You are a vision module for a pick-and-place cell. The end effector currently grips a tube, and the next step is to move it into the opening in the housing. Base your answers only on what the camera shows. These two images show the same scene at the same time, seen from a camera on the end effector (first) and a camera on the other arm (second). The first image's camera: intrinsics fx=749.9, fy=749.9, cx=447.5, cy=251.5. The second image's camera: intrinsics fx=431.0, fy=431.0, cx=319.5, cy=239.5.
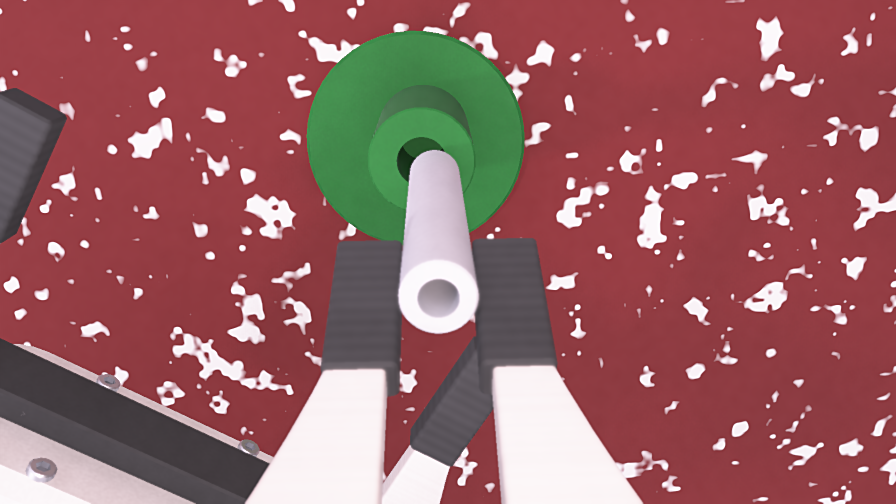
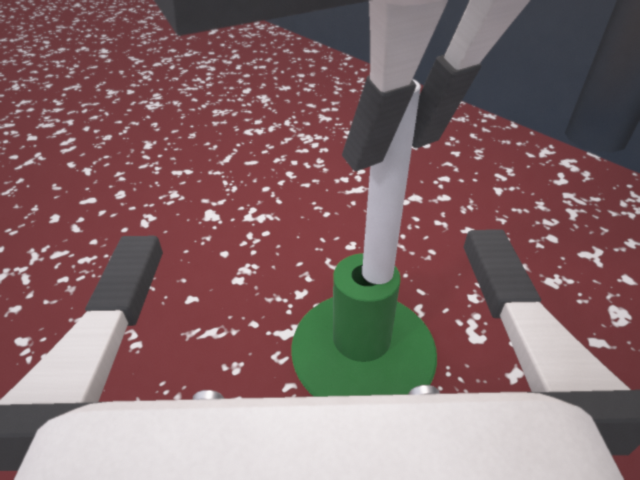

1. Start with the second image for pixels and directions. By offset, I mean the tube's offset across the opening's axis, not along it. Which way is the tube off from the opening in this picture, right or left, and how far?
Right, 3.8 mm
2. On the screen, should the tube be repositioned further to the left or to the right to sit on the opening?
It should be repositioned further to the left.
